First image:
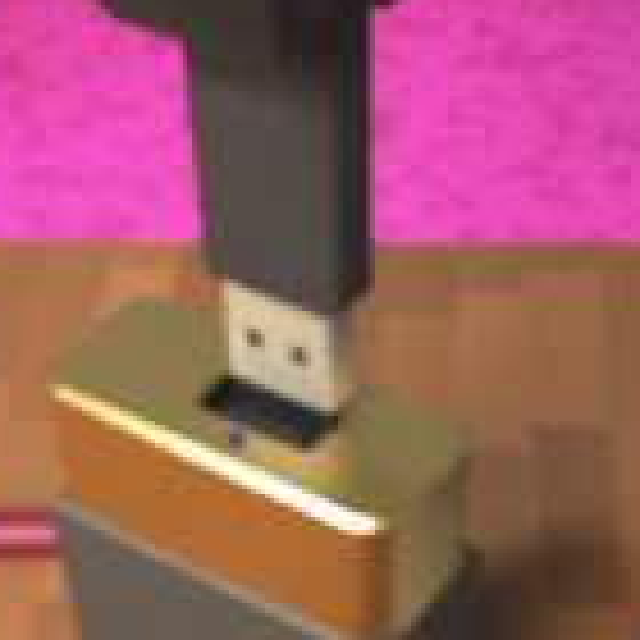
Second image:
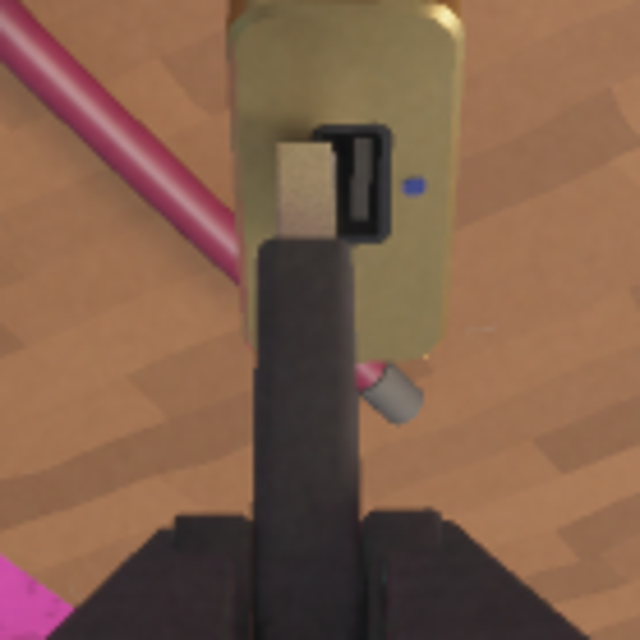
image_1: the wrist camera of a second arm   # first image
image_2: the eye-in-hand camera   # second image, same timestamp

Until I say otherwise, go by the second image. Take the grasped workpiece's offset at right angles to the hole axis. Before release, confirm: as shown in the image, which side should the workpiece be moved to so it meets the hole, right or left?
Right
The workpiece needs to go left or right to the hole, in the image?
Right
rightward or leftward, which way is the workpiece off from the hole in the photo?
leftward
